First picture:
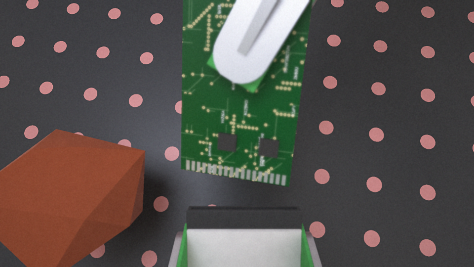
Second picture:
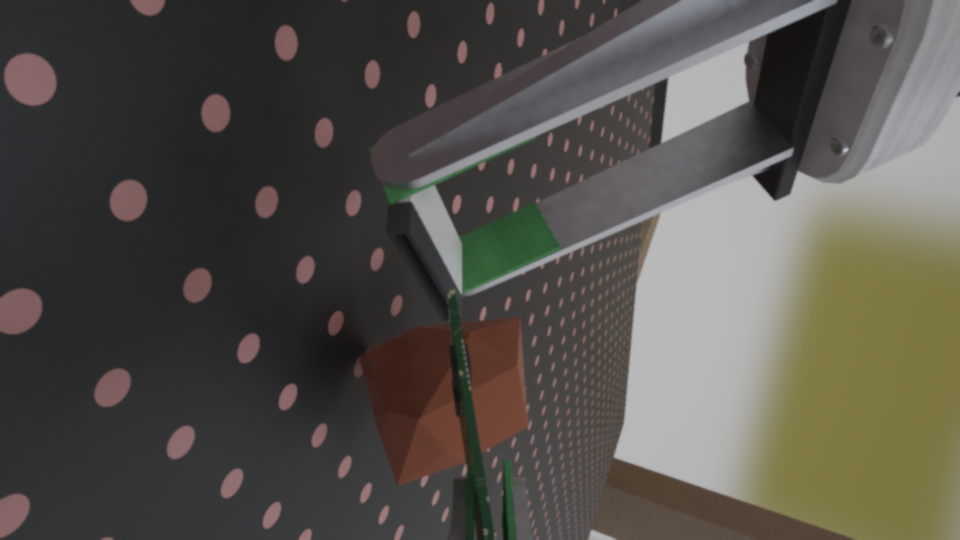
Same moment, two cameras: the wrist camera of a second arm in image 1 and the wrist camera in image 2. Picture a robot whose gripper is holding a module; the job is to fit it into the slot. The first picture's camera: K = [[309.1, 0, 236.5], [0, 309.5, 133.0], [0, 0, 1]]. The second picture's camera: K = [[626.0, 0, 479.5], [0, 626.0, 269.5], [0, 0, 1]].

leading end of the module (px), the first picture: [233, 177]
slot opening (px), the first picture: [244, 208]
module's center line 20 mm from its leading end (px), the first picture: [237, 121]
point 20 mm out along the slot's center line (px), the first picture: [244, 155]
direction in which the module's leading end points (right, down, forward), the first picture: [-0.06, 0.95, 0.29]
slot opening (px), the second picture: [428, 281]
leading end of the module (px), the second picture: [454, 338]
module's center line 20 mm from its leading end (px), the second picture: [466, 422]
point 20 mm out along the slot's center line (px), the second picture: [425, 362]
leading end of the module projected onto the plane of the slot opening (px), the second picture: [454, 286]
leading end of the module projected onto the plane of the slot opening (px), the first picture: [233, 213]

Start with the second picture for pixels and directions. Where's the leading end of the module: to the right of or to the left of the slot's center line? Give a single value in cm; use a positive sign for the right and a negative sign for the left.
0.61

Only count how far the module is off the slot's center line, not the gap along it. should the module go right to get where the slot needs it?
no

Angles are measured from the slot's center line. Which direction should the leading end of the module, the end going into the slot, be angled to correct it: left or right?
right

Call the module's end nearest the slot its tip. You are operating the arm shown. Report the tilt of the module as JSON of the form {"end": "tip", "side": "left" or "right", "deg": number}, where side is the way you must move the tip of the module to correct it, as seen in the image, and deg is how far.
{"end": "tip", "side": "right", "deg": 8.0}

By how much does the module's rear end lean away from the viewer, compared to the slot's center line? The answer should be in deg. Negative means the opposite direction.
-6.3

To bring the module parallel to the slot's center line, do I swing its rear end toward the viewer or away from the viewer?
away

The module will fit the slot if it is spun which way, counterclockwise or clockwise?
counterclockwise

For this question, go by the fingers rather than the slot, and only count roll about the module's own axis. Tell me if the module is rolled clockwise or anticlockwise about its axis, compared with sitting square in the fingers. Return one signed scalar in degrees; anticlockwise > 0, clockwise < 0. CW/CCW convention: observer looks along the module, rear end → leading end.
0.4

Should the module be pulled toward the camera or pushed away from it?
pulled

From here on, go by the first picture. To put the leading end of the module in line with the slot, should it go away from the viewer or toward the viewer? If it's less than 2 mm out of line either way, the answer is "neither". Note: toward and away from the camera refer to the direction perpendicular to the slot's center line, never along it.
away

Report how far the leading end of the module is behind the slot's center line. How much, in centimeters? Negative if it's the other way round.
-0.53

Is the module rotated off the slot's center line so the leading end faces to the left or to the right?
left
